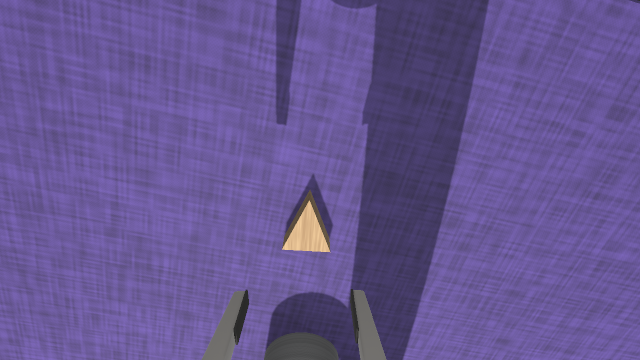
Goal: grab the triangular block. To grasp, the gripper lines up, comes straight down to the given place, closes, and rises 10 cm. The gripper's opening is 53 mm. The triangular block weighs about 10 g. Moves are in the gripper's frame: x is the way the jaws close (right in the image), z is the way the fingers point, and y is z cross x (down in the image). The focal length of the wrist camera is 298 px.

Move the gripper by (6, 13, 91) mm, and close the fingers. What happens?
It's held firmly, and lifts cleanly.

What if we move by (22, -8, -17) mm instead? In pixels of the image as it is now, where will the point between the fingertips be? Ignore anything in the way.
(344, 310)

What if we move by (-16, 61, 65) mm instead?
(285, 294)
